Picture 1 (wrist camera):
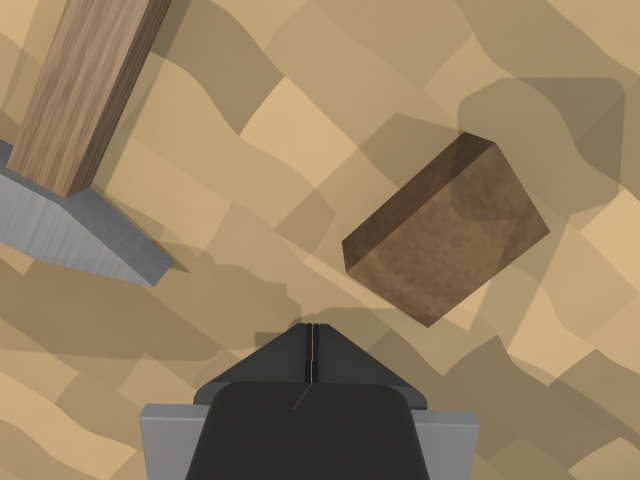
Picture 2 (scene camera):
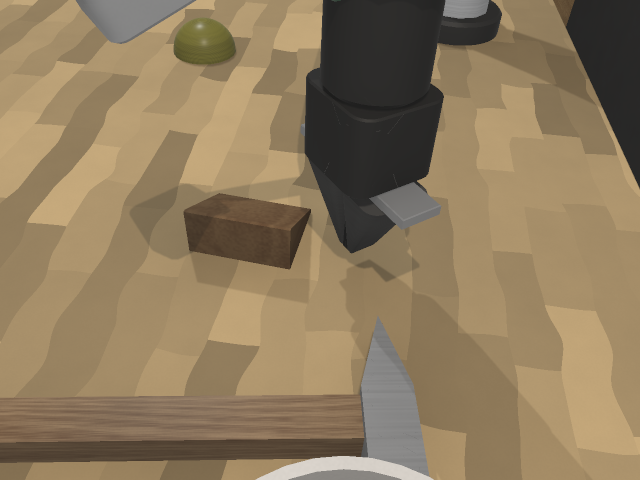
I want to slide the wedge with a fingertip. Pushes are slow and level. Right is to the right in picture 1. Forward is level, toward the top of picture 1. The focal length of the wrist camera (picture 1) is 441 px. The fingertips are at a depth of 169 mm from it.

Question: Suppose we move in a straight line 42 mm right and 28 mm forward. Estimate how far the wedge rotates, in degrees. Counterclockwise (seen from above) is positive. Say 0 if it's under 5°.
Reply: 17
